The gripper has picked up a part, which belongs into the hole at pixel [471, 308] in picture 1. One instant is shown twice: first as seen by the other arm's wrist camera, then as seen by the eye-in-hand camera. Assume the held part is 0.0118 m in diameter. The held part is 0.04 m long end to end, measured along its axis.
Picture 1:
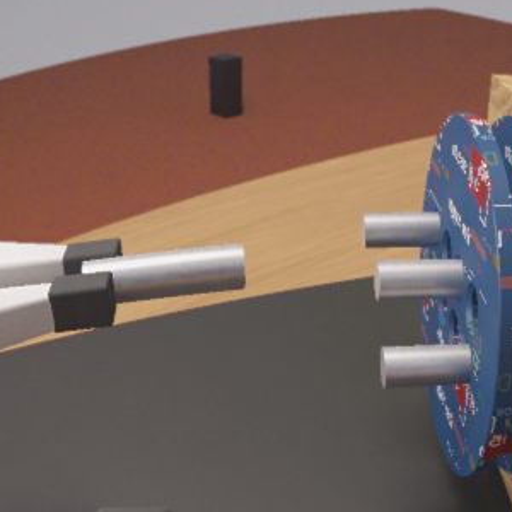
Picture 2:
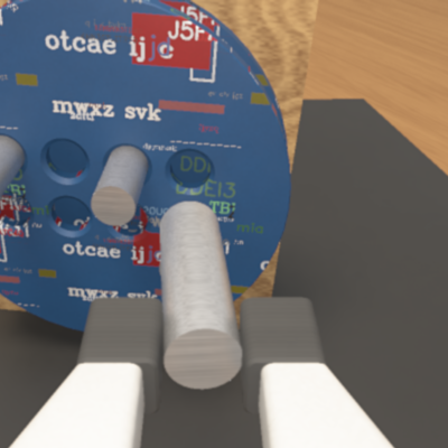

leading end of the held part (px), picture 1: (242, 266)
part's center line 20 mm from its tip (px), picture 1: (164, 274)
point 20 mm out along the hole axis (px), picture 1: (400, 310)
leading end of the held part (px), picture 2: (189, 227)
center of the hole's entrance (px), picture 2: (189, 172)
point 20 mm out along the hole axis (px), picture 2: (184, 204)
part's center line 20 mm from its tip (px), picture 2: (195, 283)
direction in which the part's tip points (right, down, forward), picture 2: [-0.07, -0.58, 0.81]
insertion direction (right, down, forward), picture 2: [0.06, -0.60, 0.80]
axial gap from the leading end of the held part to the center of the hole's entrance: 62 mm
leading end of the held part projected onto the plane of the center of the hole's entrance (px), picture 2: (206, 115)
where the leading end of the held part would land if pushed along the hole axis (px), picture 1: (480, 257)

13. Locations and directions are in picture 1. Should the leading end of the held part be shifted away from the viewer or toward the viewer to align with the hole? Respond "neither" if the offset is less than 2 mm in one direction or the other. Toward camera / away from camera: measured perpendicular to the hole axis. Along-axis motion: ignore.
away

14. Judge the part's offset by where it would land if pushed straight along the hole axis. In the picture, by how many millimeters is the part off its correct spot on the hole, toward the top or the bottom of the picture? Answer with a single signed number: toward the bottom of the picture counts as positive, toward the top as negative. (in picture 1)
-14 mm

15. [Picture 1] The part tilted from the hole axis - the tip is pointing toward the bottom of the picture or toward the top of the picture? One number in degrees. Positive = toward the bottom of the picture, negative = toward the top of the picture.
-2

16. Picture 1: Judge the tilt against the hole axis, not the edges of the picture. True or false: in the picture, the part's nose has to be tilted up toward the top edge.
False

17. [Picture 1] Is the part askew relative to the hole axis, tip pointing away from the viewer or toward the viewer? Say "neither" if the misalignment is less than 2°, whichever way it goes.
away

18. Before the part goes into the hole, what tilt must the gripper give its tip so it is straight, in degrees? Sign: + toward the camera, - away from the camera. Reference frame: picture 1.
+7°

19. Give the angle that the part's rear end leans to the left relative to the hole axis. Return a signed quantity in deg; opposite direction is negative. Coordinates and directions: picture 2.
-7

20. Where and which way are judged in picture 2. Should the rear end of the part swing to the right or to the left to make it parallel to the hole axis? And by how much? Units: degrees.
7° left
